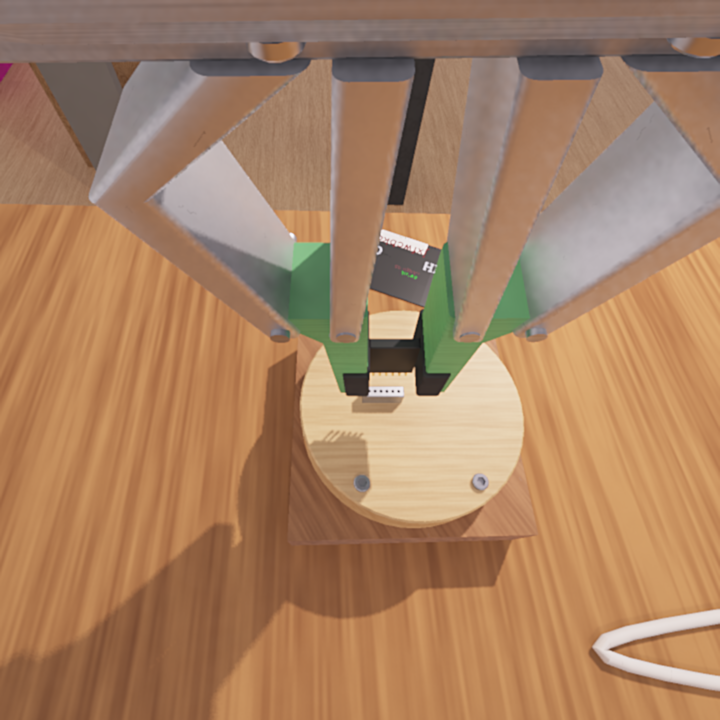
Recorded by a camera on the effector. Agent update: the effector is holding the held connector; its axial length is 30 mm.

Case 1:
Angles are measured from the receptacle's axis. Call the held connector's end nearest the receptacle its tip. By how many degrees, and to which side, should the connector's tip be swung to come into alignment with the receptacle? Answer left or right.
3 degrees, left

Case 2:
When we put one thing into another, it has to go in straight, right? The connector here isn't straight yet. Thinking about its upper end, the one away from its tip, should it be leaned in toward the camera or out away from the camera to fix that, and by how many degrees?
Out away from the camera, 8 degrees.

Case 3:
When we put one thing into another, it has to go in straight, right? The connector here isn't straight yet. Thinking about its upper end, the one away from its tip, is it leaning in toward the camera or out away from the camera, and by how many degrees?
In toward the camera, 8 degrees.
